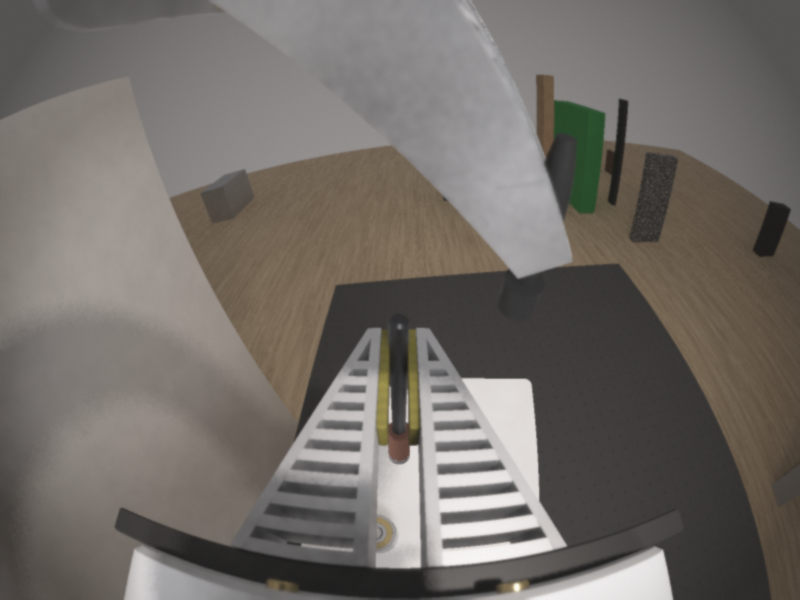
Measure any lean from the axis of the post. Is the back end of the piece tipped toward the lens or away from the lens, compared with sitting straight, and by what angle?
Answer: Toward the lens, 11°

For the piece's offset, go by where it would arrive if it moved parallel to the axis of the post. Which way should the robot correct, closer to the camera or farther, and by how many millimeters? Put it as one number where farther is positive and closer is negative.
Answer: -8.7 mm

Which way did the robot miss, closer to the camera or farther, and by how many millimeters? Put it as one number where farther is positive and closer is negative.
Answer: +8.7 mm

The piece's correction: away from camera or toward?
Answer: Toward the camera.

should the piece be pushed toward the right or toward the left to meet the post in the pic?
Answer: toward the left
